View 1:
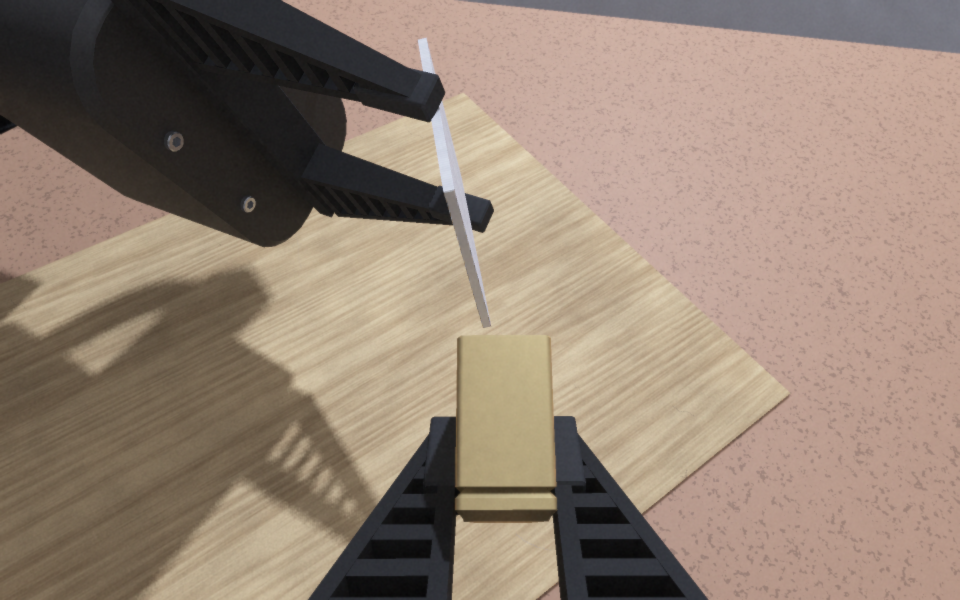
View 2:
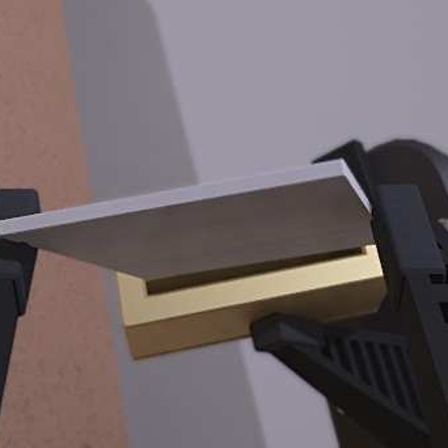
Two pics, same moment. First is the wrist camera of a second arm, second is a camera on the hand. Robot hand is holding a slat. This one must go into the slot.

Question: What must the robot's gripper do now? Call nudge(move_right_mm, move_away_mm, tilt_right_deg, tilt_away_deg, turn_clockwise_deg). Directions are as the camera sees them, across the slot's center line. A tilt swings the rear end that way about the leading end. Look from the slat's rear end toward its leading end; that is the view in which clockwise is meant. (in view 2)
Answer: nudge(-1.1, 6.6, 14, 16, -7)

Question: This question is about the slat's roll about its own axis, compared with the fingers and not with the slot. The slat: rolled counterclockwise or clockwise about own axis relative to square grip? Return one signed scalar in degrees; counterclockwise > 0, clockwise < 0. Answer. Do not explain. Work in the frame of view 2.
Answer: 6
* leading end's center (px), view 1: (470, 268)
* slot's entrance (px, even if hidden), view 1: (502, 375)
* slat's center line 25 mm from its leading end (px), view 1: (456, 191)
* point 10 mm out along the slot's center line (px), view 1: (501, 327)
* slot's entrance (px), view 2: (255, 266)
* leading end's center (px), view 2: (262, 256)
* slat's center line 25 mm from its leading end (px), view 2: (226, 235)
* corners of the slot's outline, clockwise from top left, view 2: (144, 280), (359, 238), (363, 252), (147, 294)
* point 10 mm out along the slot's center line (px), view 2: (257, 248)
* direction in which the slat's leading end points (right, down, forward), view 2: [0.30, 0.34, 0.89]
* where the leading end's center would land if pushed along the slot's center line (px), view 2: (255, 297)
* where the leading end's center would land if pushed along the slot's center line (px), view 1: (469, 376)

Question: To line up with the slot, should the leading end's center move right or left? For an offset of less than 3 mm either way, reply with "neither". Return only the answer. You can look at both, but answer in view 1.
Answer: right

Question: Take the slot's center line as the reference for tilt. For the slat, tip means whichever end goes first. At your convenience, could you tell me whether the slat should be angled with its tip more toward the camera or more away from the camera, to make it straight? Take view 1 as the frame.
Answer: Away

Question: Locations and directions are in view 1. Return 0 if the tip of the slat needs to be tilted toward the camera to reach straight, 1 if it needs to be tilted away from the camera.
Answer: 1
